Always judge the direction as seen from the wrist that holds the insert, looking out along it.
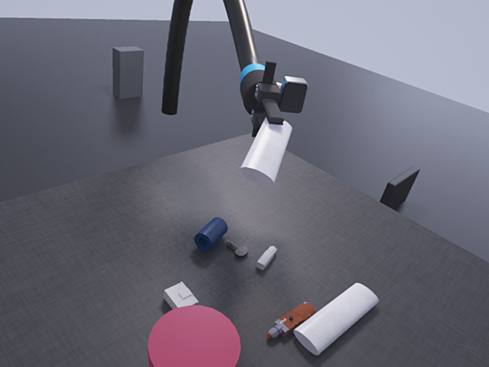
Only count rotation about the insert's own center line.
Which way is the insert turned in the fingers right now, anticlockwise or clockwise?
Anticlockwise
